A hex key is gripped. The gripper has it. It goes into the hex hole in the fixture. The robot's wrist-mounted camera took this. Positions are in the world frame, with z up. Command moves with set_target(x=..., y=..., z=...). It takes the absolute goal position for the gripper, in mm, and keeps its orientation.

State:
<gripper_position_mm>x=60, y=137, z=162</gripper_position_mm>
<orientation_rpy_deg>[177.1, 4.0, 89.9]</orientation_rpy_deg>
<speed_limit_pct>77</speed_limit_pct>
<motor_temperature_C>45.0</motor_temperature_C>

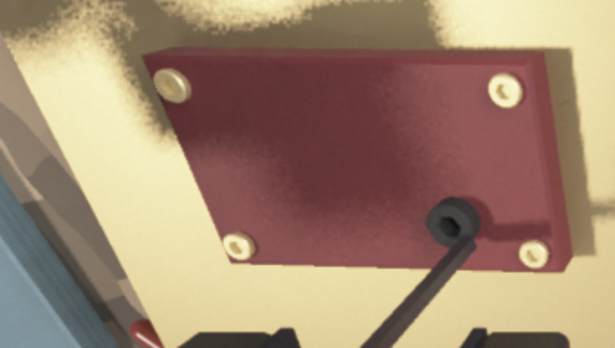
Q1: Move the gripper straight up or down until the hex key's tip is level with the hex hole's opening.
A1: set_target(x=60, y=137, z=162)

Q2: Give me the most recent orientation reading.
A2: [177.1, 4.0, 89.9]
